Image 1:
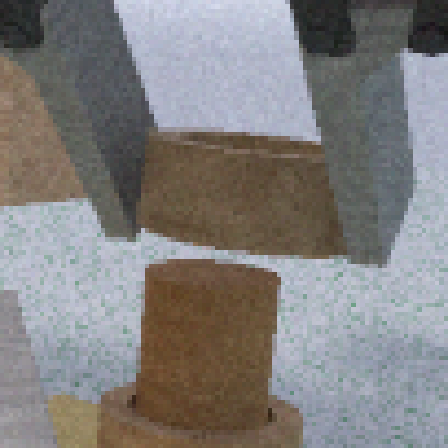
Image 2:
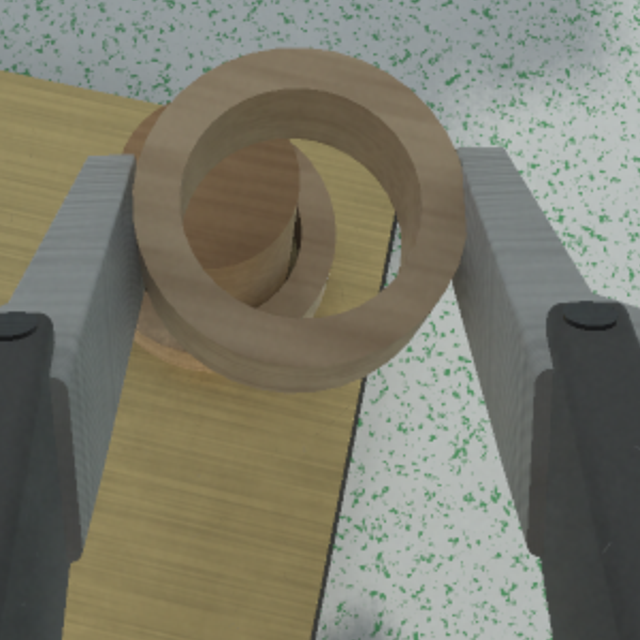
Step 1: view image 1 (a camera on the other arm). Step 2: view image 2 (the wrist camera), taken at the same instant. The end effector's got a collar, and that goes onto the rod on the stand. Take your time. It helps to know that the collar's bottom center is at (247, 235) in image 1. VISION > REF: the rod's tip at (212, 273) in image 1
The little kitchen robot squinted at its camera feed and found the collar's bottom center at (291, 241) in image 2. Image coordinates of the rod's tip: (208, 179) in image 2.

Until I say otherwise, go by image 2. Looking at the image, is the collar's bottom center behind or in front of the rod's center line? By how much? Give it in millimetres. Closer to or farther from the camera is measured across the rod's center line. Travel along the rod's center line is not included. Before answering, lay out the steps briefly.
Image 2: bottom at (291, 241), rod at (208, 179)
Image 1: bottom at (247, 235), rod at (212, 273)
Let g be the gap along the axis, d the offset away from image 2's camera, and s the offset to the right in image 2
s ≈ 11.1 mm
In image 2 it looks -8.6 mm out along the axis: 0.3 g + 0.95 d - 0.1 s = -8.6
In image 1 it looks 7.1 mm out along the axis: 0.98 g + 0.19 d - 0.08 s = 7.1
Solving: g = 10.3 mm, d = -11.1 mm
So: 11.1 mm in front
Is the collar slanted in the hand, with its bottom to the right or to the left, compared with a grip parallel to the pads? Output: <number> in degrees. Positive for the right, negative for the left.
-5
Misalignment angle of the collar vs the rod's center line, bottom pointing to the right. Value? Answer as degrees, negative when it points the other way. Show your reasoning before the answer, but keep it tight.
Bottom at (291, 241)
10 mm back along its center line: (297, 216)
If it were straight, that would be at (294, 219)
The difference has a component of 2.7 px to the right
At about 8.37 px/mm, that's 2.7 / 8.37 = 0.3 mm
Its upper end leans asin(0.3 / 10) = 2° that way, so its bottom points to the left
So: -2
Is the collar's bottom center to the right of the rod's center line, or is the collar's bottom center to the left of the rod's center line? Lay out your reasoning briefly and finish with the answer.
Bottom at (291, 241), rod at (208, 179)
Gap along the axis ≈ 10.4 mm
Pushed straight on, it lands at (288, 260)
Its miss has a component of 81.7 px to the right
Scale that way ≈ 7.37 px/mm
Offset = 81.7 / 7.37 = 11.1 mm
So: Right
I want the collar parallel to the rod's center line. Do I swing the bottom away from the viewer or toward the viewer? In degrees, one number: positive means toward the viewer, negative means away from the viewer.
-2
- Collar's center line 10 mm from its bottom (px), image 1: (255, 179)
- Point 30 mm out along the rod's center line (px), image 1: (225, 113)
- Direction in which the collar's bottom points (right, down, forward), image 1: [-0.08, 0.97, 0.22]
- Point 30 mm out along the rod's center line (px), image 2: (202, 100)
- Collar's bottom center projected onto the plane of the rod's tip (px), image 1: (242, 292)
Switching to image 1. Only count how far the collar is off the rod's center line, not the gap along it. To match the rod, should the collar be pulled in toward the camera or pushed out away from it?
Pushed out
